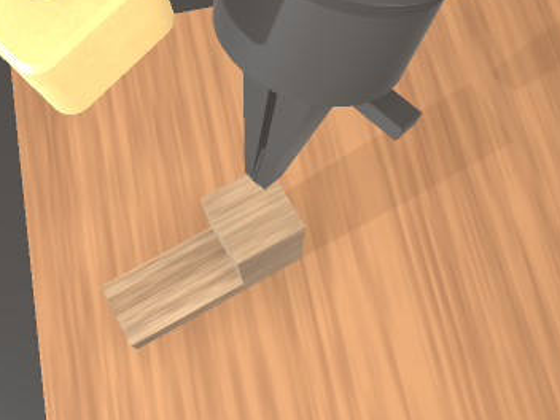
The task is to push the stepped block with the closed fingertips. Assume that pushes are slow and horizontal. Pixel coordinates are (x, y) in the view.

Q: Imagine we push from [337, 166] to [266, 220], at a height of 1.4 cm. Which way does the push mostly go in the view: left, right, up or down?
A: left

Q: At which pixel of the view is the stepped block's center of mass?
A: [228, 250]

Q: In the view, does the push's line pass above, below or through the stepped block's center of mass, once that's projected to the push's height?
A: Through it

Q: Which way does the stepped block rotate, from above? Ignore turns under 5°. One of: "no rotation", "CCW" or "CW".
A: no rotation
